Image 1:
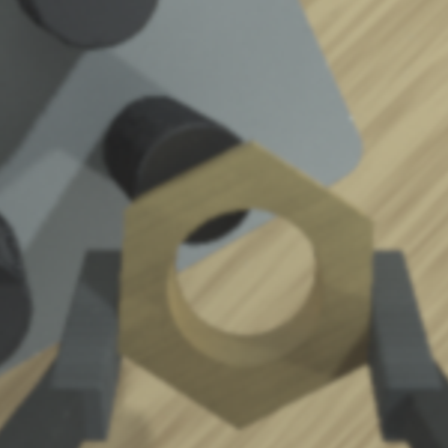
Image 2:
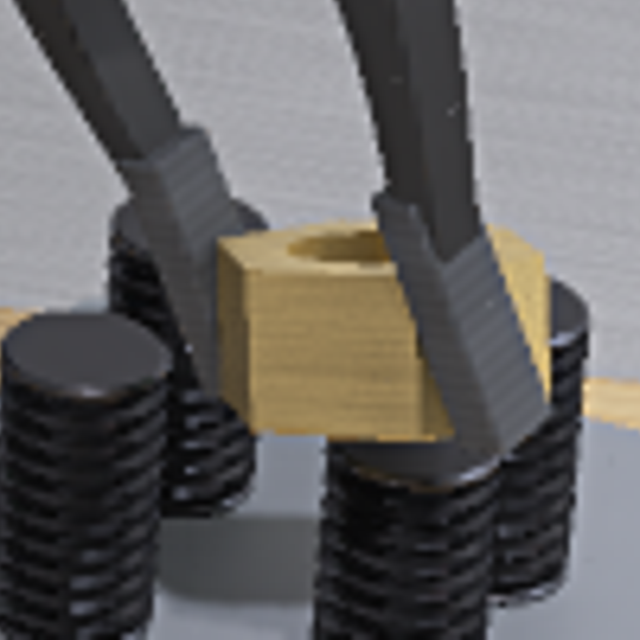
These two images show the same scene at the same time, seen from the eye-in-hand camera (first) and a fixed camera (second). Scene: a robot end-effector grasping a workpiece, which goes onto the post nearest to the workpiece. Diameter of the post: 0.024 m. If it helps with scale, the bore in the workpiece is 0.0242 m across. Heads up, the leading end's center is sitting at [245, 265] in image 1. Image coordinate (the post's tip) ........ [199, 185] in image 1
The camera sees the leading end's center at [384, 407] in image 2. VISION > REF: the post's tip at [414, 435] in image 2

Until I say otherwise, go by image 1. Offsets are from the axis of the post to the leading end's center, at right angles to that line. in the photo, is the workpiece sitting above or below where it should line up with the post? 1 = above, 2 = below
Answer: 2
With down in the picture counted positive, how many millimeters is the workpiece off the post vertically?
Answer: 12 mm
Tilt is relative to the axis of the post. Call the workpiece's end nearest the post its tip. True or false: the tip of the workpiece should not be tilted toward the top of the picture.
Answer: False
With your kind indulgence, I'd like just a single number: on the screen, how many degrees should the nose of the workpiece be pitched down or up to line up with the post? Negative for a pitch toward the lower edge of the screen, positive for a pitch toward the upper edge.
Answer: +8°
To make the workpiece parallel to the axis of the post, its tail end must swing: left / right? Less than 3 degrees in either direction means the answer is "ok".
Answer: right
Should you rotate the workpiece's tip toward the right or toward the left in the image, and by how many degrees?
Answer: Toward the left, 17°
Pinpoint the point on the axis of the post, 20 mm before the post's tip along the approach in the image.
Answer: [229, 211]
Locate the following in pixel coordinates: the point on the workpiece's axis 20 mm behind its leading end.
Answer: [245, 287]
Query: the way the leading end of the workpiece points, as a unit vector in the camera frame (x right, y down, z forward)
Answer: [0.01, -0.01, 1.00]
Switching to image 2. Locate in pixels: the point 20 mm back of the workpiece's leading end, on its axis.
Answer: [378, 250]
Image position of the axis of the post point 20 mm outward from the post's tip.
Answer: [425, 297]
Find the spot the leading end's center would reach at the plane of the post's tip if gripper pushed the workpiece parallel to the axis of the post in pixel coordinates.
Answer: [378, 481]
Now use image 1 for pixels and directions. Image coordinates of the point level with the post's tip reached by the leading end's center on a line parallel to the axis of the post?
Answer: [229, 248]
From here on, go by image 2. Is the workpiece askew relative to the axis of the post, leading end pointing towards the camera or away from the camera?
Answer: towards
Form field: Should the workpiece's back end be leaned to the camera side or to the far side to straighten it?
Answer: The back end should be leaned 17° to the camera side.
